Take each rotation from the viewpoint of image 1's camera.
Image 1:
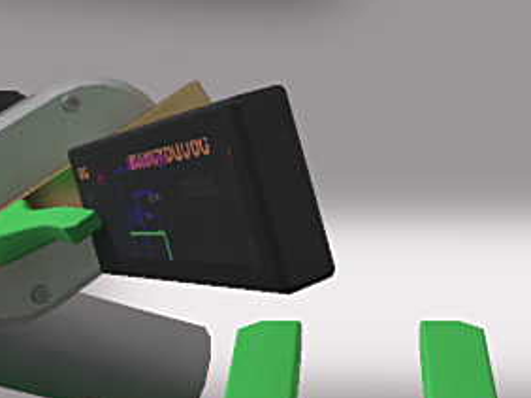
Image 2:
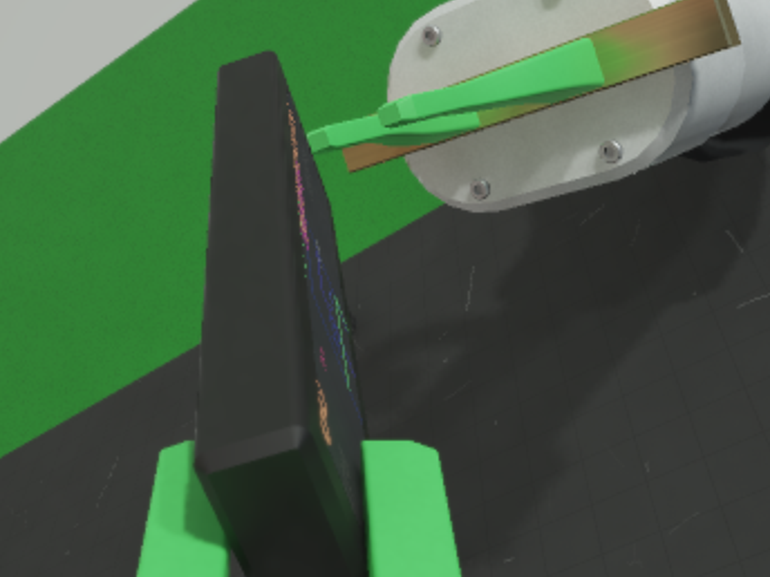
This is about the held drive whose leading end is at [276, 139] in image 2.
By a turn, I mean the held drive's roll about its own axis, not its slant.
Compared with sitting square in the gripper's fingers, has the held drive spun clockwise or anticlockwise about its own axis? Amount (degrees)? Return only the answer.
Clockwise, 18 degrees
